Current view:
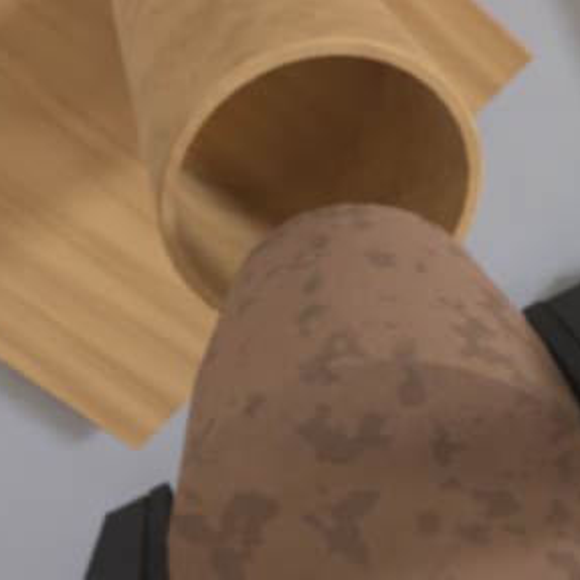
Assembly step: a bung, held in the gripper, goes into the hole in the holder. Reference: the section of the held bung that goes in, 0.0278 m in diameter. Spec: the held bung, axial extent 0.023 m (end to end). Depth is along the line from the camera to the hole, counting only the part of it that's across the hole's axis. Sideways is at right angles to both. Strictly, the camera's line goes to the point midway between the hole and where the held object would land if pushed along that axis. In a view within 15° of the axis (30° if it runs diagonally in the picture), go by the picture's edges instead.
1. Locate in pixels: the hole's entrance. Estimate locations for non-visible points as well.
(323, 194)
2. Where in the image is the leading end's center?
(358, 324)
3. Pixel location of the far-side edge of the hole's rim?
(377, 307)
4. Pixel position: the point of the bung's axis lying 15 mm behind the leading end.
(382, 461)
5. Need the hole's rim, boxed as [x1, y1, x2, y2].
[174, 54, 469, 324]
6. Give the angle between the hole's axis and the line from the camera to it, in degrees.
36.1°
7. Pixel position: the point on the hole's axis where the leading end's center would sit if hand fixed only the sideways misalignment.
(355, 258)
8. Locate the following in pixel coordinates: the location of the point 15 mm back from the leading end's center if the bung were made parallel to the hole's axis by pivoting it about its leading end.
(424, 468)
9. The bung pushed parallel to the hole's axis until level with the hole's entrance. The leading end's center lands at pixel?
(327, 255)
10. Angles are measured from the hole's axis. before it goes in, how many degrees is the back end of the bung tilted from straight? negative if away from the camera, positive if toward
+7.1°
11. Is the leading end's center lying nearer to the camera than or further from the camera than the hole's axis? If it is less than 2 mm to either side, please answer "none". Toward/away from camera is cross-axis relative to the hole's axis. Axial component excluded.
Further
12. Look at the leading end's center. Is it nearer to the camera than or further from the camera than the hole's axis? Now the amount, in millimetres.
Further, 6.2 mm
